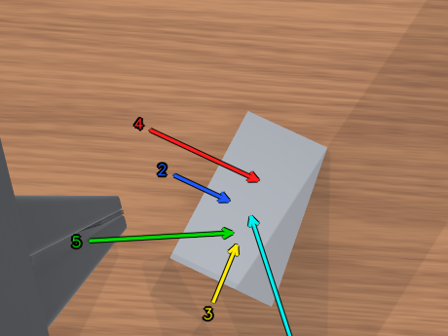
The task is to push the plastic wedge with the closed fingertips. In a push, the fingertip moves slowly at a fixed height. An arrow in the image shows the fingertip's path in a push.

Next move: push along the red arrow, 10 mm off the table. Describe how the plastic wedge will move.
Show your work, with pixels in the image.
The push goes from (150, 130) to (257, 180).
In the image, it goes mostly right.
The center of mass is at (250, 212).
The push's line passes above the center of mass.
Pushing right, above the center of mass, turns it clockwise.
Answer: It slides, and turns clockwise by about 35° (seen from above).
